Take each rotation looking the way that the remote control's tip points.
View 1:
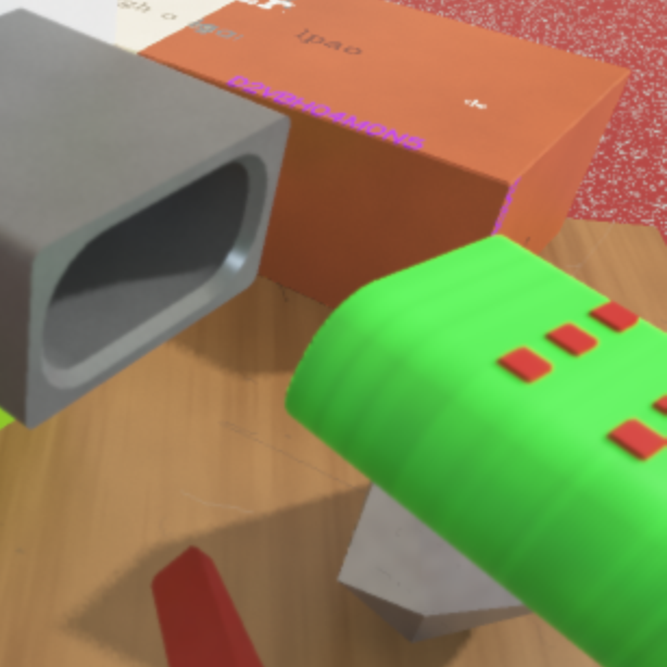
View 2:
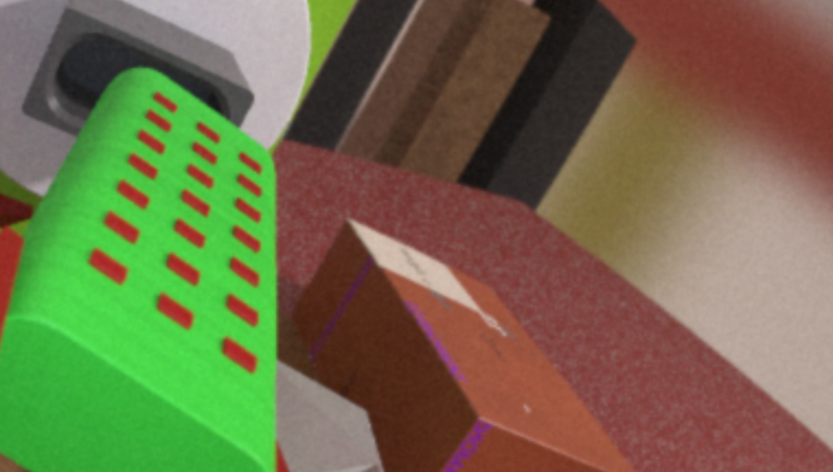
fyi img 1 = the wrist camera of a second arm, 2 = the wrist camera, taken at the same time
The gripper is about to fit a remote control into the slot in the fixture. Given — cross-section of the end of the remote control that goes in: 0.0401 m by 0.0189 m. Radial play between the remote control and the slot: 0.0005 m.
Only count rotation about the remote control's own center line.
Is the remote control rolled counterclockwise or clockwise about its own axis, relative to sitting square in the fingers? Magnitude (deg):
7.5° counterclockwise
